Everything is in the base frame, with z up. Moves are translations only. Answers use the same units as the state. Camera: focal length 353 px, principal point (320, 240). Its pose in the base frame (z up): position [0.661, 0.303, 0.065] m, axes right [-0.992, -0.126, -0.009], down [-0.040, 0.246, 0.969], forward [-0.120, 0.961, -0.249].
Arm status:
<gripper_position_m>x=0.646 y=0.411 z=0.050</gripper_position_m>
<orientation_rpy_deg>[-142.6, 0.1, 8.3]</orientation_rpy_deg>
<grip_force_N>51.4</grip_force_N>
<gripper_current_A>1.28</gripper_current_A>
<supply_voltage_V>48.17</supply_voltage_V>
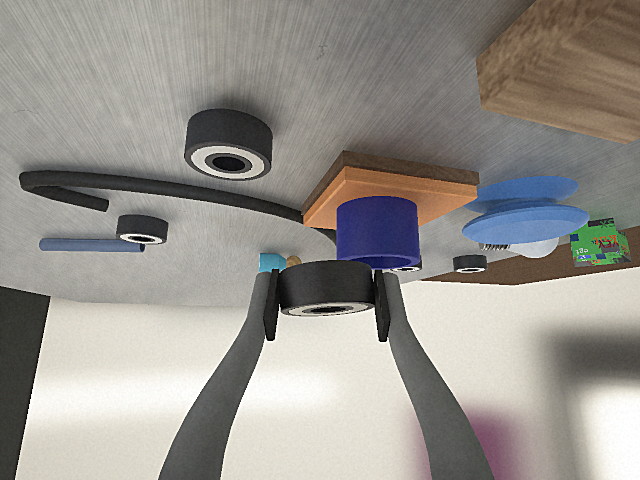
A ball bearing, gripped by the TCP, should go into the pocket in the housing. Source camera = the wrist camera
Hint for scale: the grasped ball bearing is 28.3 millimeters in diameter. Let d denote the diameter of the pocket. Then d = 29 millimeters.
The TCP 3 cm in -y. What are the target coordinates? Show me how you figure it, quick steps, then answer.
Now at x=0.646 y=0.411 z=0.050
Move by x=0.000 y=-0.030 z=0.000
x: 0.646 + 0.000 = 0.646
y: 0.411 - 0.030 = 0.381
z: 0.050 + 0.000 = 0.050
So: x=0.646 y=0.381 z=0.050
